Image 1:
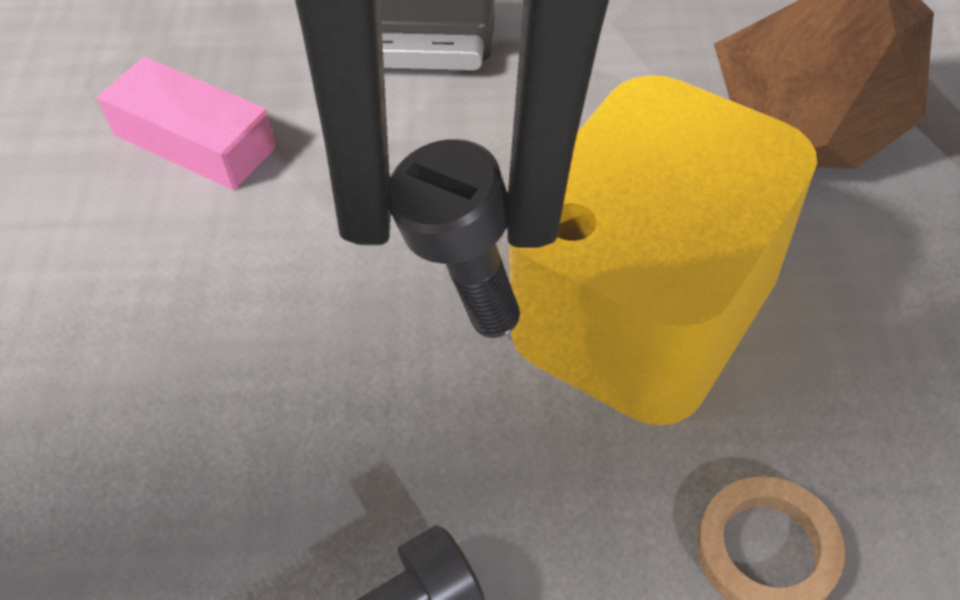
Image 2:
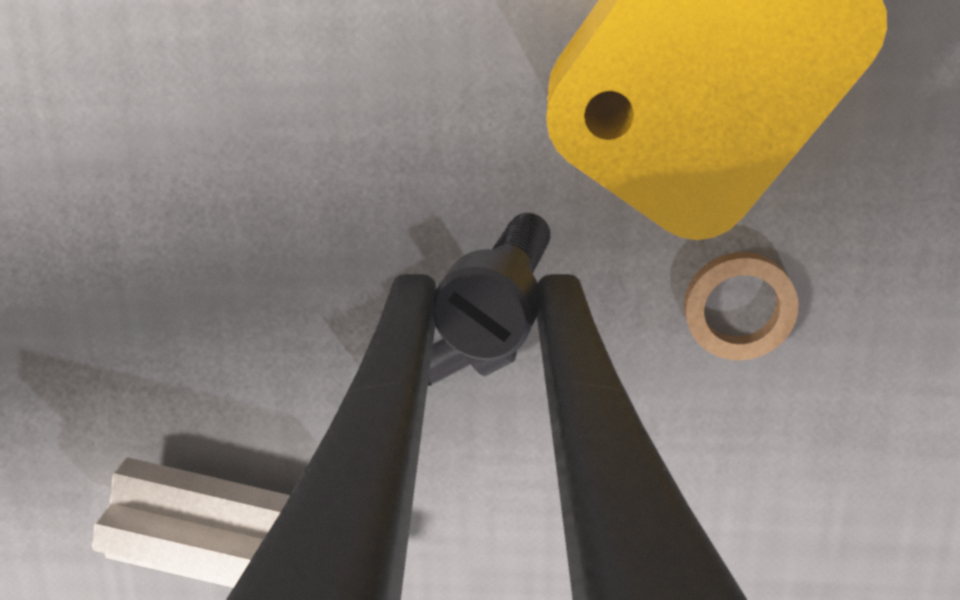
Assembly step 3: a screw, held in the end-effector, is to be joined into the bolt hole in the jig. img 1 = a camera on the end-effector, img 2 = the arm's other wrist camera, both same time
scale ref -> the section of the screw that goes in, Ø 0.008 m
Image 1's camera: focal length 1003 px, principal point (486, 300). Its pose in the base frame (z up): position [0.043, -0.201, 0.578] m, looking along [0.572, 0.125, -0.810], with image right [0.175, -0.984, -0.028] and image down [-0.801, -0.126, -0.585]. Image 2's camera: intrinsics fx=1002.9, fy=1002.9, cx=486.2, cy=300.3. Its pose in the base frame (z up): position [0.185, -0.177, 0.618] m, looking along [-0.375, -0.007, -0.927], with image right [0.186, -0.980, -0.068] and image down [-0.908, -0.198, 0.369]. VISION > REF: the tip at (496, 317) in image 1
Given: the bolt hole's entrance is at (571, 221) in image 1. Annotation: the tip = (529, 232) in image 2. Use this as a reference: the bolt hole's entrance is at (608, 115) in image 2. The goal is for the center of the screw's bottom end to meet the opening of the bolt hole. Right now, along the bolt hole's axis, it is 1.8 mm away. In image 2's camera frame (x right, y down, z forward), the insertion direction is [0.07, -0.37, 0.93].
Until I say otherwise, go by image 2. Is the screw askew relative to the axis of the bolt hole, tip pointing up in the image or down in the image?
up
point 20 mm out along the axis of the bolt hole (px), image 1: (576, 136)
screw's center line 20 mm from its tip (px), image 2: (502, 277)

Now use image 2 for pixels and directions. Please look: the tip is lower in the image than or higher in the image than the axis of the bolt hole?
lower

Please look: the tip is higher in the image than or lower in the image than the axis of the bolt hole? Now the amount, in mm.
lower, 20.5 mm

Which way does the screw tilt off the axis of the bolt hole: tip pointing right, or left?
right
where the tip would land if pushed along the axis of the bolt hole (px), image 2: (529, 229)
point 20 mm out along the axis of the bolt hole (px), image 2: (614, 141)
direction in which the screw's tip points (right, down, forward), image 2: [0.25, -0.42, 0.87]
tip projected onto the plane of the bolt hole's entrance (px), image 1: (496, 323)
